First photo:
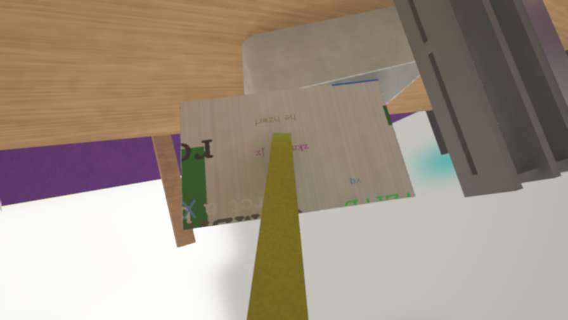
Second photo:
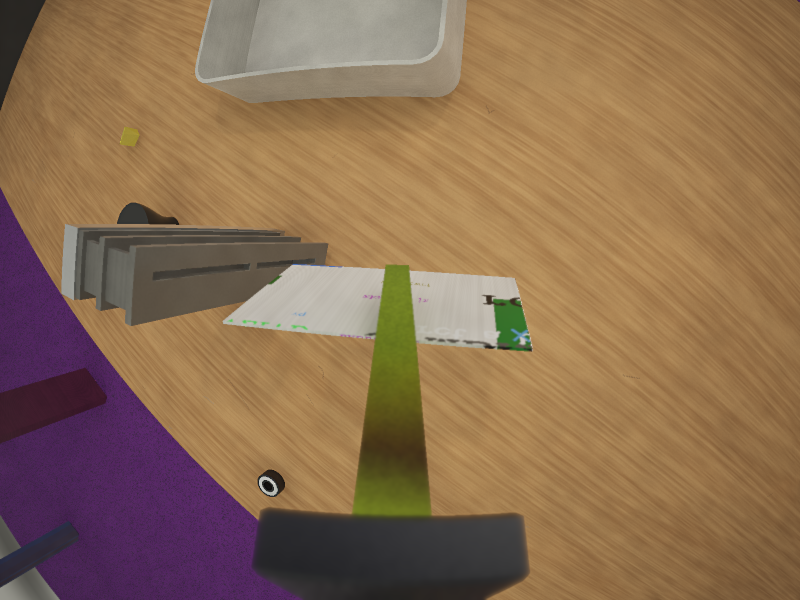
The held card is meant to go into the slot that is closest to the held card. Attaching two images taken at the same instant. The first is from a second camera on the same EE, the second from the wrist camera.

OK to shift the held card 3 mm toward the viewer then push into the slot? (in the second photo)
No. That move goes the wrong way. Swing the held card's rear end 11° toward the bottom of the picture and 5° toward the viewer, pivoting on its leading end. Turn it 14° clockwise, as seen from its rear end. Move the held card 3 mm away from the viewer. Then guide it straight in.
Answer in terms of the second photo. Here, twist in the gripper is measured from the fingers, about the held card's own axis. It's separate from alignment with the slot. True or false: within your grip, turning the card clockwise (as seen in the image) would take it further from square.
True
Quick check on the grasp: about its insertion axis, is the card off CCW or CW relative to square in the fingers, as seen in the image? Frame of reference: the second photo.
CW
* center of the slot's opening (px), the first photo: (451, 112)
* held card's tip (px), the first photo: (395, 133)
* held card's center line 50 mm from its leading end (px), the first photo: (272, 149)
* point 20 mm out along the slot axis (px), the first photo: (411, 121)
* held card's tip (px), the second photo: (262, 289)
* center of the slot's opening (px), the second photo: (207, 270)
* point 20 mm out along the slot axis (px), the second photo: (247, 282)
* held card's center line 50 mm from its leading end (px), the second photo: (407, 299)
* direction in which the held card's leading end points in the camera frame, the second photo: [-0.99, -0.07, 0.15]
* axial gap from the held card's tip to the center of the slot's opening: 29 mm
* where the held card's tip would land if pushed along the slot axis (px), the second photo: (202, 271)
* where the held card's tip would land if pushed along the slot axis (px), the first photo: (453, 118)
